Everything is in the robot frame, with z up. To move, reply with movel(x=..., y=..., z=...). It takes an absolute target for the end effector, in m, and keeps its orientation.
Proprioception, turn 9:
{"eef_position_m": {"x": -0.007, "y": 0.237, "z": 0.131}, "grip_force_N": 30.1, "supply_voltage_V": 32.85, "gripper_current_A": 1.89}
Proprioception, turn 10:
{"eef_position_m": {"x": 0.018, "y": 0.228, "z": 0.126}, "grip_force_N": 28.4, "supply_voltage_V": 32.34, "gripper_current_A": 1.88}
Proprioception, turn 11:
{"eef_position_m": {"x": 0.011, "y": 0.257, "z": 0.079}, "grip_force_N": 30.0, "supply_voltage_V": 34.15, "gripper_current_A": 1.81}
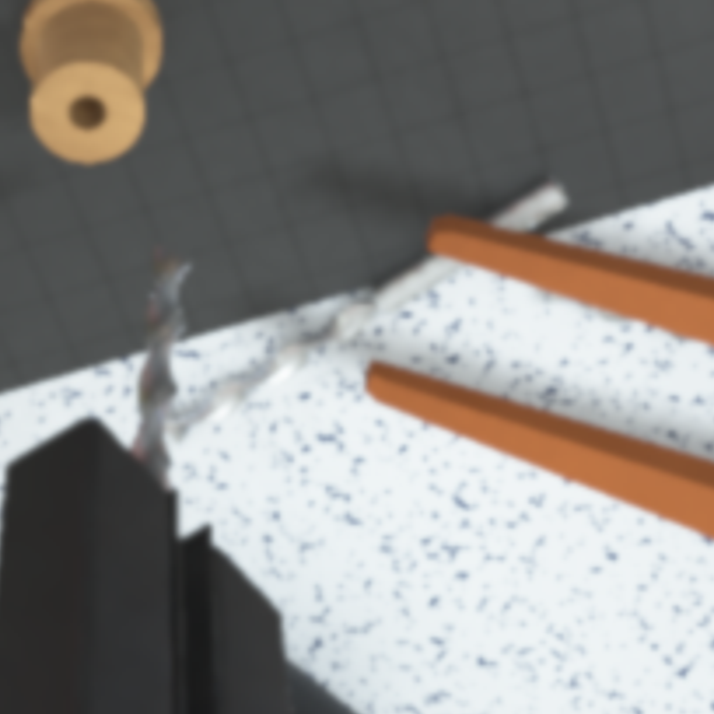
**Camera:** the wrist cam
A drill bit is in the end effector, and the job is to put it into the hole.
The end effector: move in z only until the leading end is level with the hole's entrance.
movel(x=0.011, y=0.257, z=0.061)
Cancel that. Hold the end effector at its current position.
movel(x=0.011, y=0.257, z=0.079)
